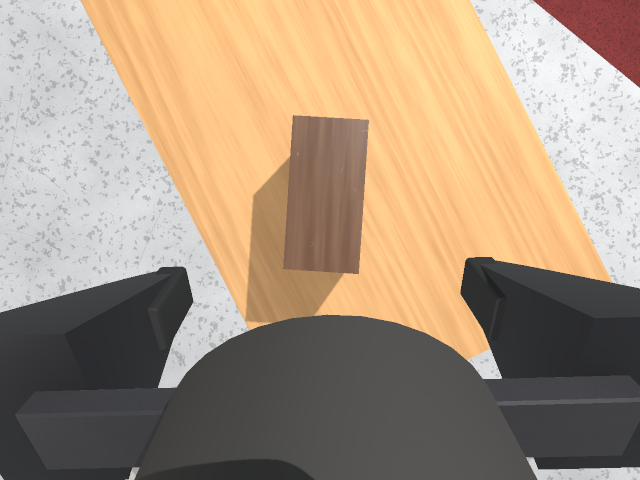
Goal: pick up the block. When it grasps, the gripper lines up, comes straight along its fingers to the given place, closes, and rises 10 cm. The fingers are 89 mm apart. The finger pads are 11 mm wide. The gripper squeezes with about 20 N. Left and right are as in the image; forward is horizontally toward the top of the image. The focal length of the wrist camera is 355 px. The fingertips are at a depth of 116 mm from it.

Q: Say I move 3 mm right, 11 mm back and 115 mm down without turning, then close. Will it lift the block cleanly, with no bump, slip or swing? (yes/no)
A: no
